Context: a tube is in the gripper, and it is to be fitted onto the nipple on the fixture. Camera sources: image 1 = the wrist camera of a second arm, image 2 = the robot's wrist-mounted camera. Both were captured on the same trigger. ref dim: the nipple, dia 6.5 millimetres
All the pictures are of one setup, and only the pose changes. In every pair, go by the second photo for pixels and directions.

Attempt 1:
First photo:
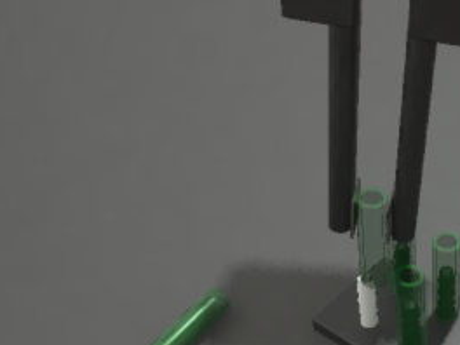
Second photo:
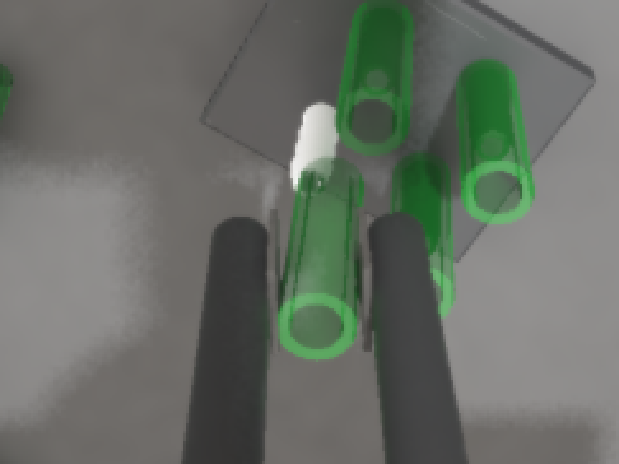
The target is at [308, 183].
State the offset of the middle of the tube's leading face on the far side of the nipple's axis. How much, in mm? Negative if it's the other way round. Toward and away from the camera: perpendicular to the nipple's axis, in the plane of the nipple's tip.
-1

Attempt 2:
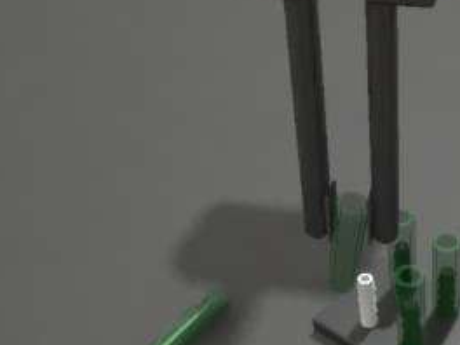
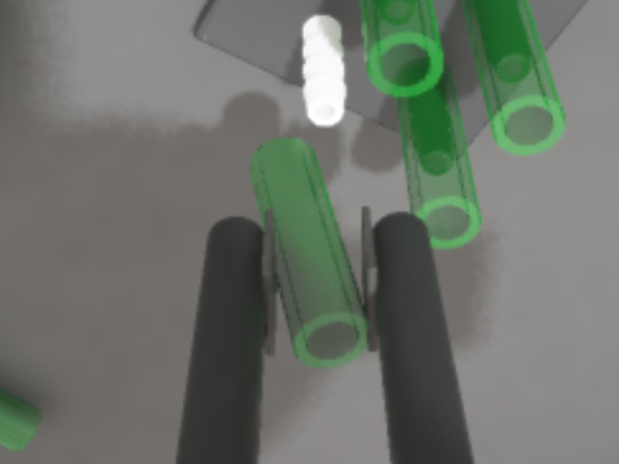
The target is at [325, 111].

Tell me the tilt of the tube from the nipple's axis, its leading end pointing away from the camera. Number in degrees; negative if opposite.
0

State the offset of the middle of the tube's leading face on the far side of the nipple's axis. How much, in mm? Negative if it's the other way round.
7

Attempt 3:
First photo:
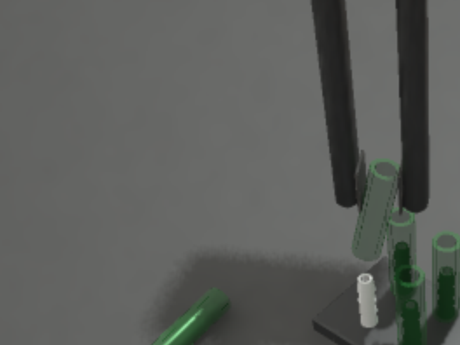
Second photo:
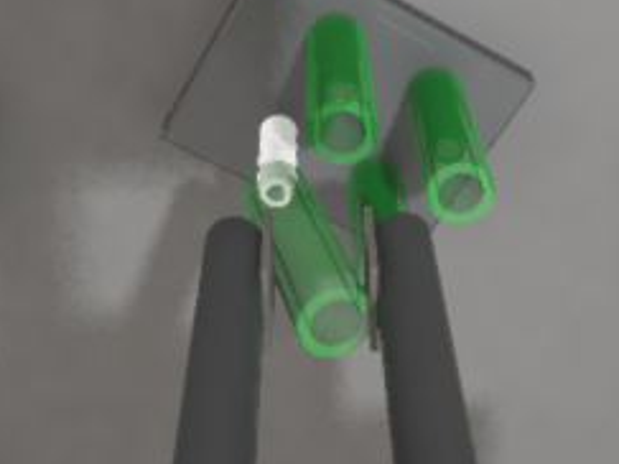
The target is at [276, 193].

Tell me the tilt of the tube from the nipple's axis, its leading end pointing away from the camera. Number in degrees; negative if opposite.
2

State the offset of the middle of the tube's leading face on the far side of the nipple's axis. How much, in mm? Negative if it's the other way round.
-5
